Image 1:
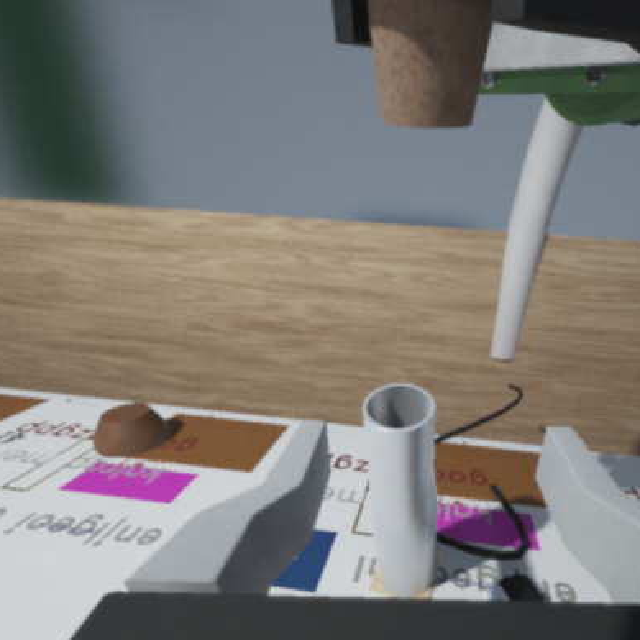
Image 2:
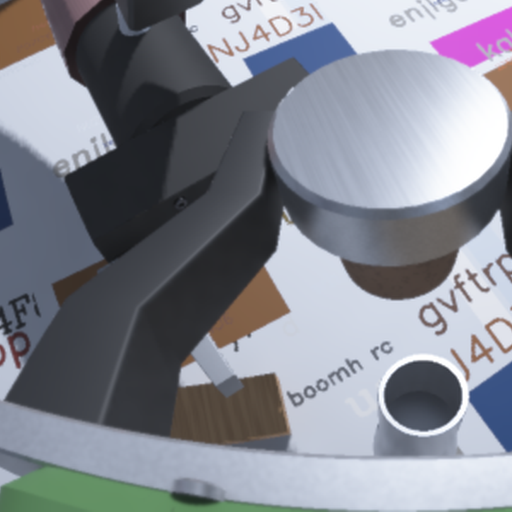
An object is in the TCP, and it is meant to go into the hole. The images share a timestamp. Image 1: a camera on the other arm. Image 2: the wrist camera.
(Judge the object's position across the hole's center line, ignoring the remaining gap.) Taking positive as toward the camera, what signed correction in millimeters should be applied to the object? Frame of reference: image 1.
-2.9 mm

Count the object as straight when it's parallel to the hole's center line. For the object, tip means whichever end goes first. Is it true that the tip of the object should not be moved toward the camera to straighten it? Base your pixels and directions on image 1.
No

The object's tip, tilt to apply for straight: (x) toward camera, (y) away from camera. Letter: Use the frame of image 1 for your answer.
x

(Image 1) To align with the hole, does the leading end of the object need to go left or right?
left
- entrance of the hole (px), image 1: x=398, y=405
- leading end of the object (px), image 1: x=426, y=122
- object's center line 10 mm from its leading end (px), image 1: x=429, y=65
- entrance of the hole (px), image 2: x=423, y=394
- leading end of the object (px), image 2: x=399, y=250
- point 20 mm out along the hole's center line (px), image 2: x=427, y=372
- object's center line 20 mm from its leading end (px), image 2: x=393, y=178
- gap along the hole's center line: 90.3 mm
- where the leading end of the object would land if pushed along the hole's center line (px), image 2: x=395, y=406
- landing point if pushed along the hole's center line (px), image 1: x=423, y=409

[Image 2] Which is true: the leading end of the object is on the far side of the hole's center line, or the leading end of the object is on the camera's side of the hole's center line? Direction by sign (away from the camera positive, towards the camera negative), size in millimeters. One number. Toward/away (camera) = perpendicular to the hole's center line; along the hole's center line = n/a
-5.0

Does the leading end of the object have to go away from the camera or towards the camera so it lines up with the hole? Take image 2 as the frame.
away
